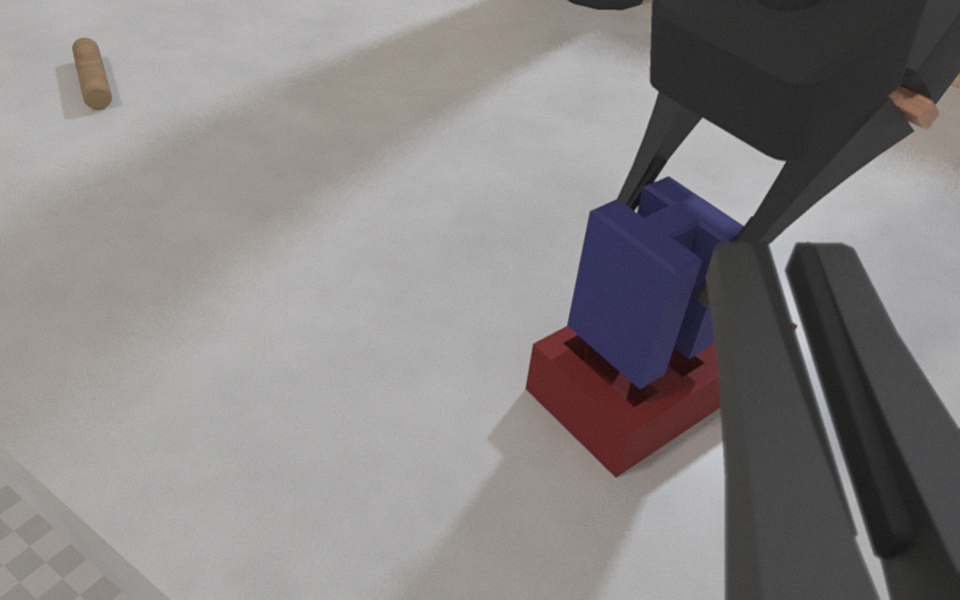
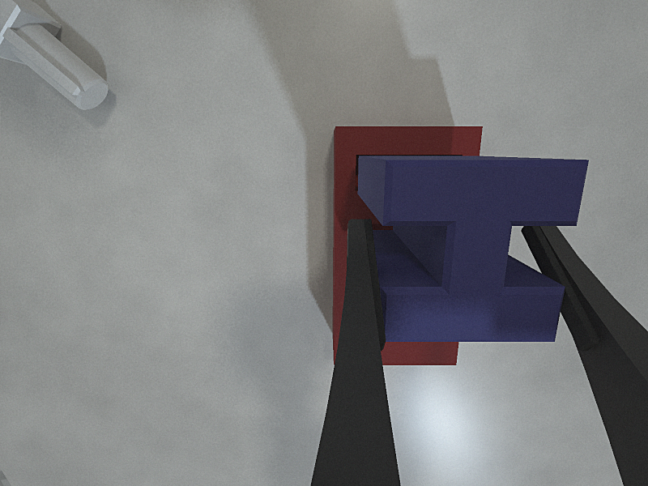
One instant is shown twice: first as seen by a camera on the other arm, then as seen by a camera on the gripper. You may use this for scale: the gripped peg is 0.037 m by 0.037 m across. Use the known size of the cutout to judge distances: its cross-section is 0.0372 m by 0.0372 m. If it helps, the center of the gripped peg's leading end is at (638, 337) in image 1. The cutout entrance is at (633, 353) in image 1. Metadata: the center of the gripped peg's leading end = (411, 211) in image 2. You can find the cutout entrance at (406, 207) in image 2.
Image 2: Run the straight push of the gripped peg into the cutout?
Yes. It's lined up and straight, so push it straight in.
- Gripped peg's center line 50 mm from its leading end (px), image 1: (669, 228)
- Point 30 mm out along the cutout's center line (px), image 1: (650, 293)
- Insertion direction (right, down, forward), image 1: [-0.07, 0.73, 0.68]
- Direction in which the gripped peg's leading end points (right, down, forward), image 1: [-0.07, 0.73, 0.68]
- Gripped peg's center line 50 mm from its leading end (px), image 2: (470, 253)
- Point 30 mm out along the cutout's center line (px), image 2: (429, 224)
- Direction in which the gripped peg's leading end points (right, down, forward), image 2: [0.00, -0.26, 0.97]
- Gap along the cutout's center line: 8.2 mm
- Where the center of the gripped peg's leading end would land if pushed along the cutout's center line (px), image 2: (405, 207)
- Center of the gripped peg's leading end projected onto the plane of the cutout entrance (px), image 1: (633, 353)
